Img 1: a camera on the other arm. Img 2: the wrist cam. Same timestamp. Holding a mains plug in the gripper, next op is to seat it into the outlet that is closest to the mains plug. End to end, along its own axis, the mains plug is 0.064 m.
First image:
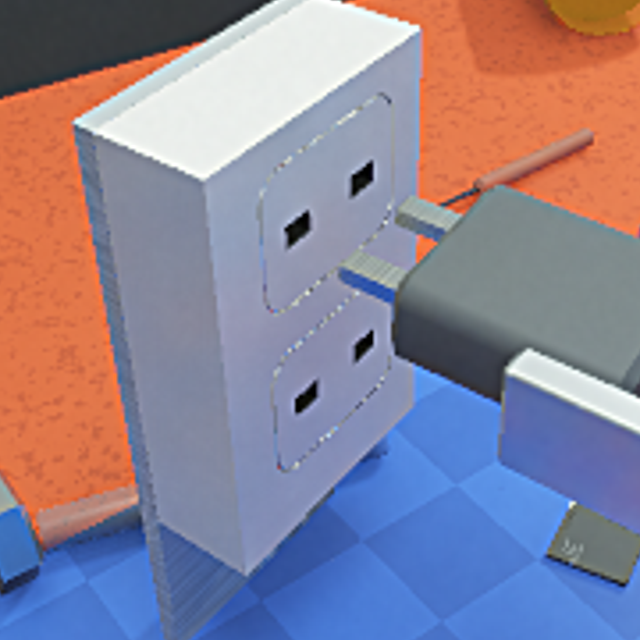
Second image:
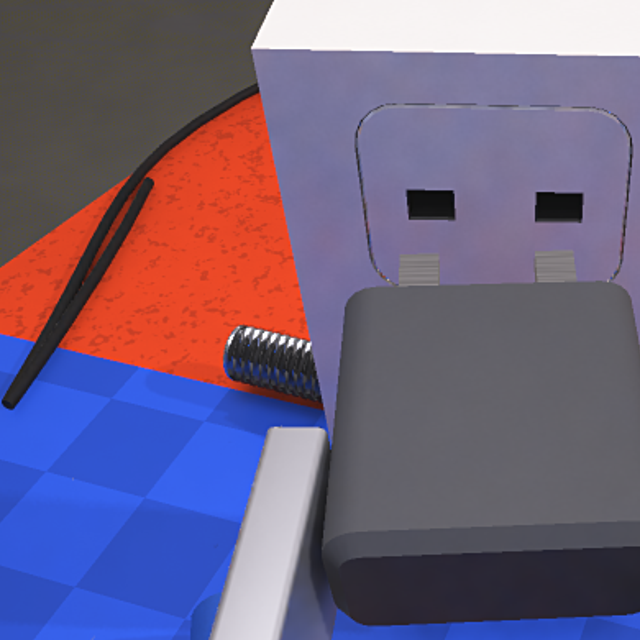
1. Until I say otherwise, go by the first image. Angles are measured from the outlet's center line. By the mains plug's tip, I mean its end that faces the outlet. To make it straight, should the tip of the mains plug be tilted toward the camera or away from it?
The tip should be tilted 6° away from the camera.
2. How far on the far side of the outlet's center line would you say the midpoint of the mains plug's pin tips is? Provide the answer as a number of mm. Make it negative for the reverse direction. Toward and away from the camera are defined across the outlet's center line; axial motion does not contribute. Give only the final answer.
1.1
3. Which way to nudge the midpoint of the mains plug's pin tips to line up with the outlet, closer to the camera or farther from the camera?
Closer
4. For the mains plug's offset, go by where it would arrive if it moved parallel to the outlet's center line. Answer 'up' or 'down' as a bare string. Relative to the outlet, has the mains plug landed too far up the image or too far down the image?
down
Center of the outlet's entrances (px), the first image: x=330, y=203
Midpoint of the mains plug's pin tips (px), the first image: x=374, y=235
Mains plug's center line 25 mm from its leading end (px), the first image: x=482, y=281
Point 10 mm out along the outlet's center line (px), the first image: x=369, y=220
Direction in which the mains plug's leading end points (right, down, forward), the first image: [-0.83, -0.38, 0.40]
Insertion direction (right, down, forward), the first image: [-0.79, -0.37, 0.49]
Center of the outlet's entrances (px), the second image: x=495, y=206
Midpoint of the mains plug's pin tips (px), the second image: x=486, y=260
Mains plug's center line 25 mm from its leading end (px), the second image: x=491, y=367
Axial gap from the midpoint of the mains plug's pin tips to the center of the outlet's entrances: 12.0 mm
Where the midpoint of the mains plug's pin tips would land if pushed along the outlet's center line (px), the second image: x=490, y=219
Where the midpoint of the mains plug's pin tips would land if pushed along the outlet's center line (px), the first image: x=328, y=216
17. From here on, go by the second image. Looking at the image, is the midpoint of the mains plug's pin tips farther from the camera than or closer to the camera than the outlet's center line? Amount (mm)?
2.7 mm farther
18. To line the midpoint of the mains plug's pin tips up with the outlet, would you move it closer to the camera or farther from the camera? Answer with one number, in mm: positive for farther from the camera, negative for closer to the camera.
-2.7
